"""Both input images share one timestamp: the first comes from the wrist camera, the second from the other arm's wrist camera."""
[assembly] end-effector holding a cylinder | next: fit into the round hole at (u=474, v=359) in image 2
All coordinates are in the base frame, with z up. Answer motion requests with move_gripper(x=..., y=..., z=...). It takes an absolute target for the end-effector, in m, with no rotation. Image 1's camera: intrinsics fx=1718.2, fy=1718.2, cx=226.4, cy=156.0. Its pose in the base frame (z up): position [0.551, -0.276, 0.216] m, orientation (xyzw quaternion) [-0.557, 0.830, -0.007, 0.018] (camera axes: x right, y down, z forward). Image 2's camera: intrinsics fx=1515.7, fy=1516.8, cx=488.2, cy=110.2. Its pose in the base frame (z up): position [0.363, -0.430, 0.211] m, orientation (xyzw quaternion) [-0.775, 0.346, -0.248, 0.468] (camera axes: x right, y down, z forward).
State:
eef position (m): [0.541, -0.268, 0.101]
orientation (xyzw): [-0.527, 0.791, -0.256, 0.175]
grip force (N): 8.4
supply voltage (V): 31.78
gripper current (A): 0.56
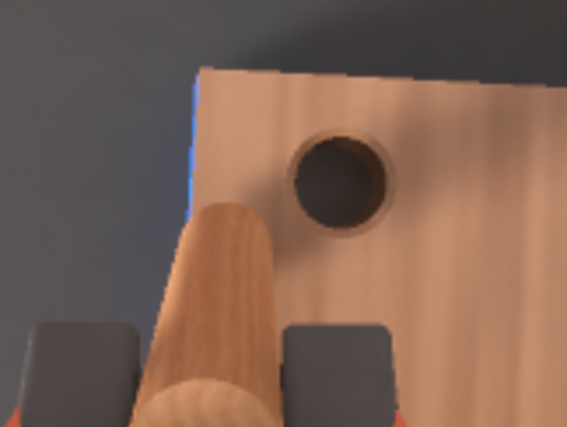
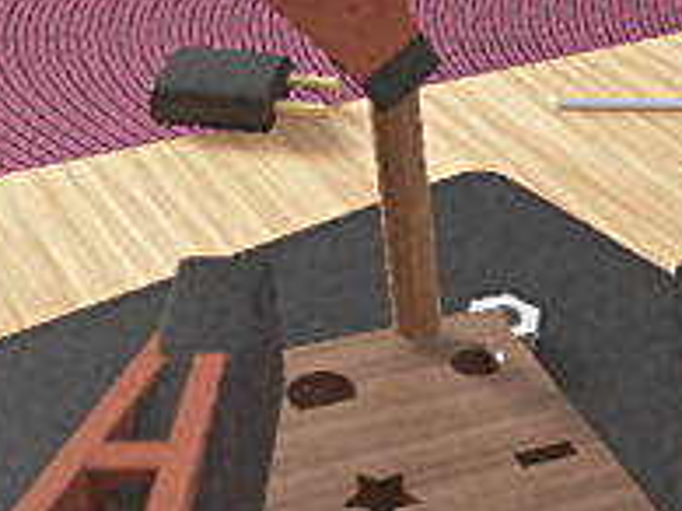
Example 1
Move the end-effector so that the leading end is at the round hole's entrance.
move_gripper(x=0.543, y=-0.281, z=0.099)
